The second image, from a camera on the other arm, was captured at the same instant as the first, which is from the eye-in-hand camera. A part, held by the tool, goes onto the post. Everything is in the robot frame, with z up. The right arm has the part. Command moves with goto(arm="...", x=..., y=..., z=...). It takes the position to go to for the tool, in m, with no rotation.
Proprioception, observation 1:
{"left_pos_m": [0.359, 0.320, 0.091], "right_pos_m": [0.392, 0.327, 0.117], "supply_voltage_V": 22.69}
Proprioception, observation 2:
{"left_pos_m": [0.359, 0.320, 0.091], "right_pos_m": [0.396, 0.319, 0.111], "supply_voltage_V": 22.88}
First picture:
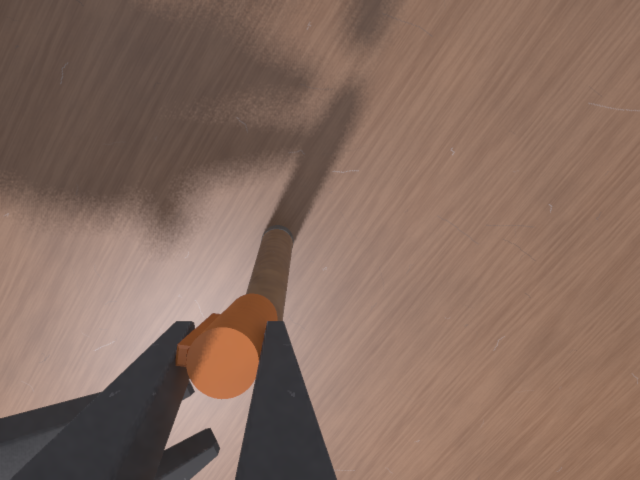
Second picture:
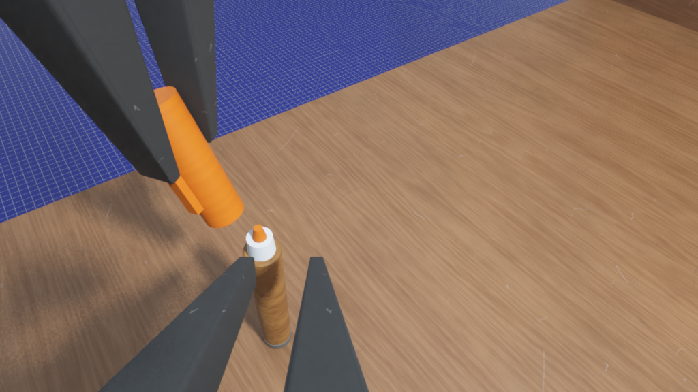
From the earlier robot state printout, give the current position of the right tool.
[0.396, 0.319, 0.111]
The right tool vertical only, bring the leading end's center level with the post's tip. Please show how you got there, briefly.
Now at [0.396, 0.319, 0.111]
Move by [0.000, 0.000, -0.002]
x: 0.396 + 0.000 = 0.396
y: 0.319 + 0.000 = 0.319
z: 0.111 - 0.002 = 0.109
Answer: goto(arm="right", x=0.396, y=0.319, z=0.109)
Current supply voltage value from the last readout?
22.88 V
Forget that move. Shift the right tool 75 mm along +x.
goto(arm="right", x=0.471, y=0.319, z=0.111)
